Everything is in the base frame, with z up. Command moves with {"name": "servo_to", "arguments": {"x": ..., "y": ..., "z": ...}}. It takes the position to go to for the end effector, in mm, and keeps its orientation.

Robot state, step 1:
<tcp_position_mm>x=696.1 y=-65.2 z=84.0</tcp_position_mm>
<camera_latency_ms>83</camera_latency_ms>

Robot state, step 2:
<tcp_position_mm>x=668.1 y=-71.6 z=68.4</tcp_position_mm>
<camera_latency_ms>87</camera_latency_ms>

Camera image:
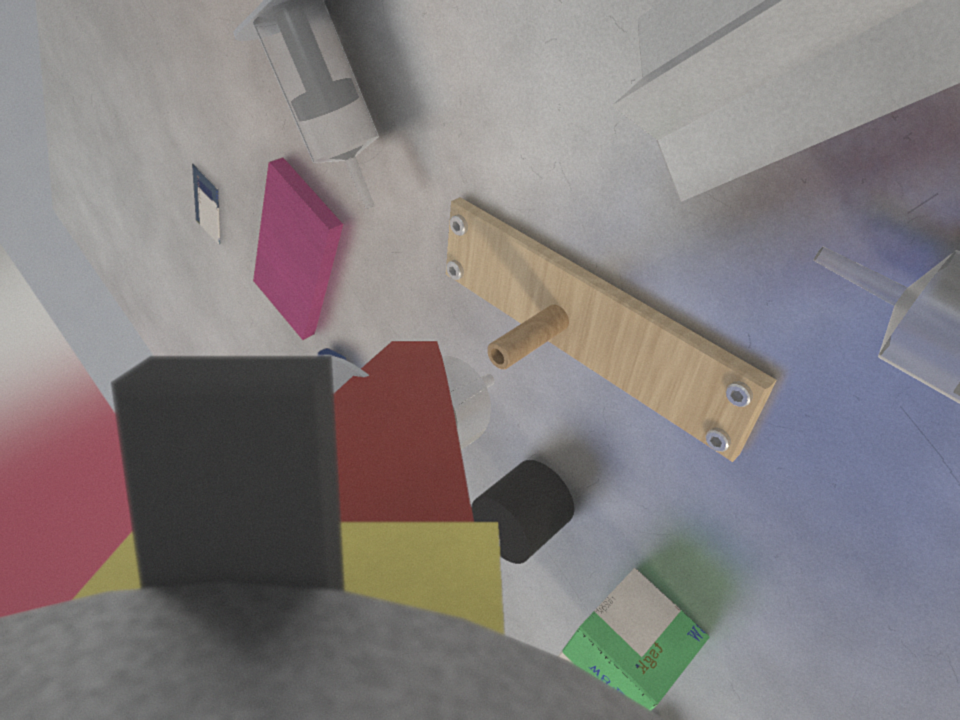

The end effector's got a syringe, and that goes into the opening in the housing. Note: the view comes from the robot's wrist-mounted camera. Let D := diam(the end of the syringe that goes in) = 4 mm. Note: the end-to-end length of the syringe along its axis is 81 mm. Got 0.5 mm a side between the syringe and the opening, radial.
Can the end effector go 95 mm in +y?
{"name": "servo_to", "arguments": {"x": 668.1, "y": 23.4, "z": 68.4}}

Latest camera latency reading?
87 ms

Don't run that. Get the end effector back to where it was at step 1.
{"name": "servo_to", "arguments": {"x": 696.1, "y": -65.2, "z": 84.0}}

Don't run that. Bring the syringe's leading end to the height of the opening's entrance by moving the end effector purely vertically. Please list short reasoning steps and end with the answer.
Now at x=668.1 y=-71.6 z=68.4
Move by x=0.0 y=0.0 z=-7.0
x: 668.1 + 0.0 = 668.1
y: -71.6 + 0.0 = -71.6
z: 68.4 - 7.0 = 61.4
=> {"name": "servo_to", "arguments": {"x": 668.1, "y": -71.6, "z": 61.4}}
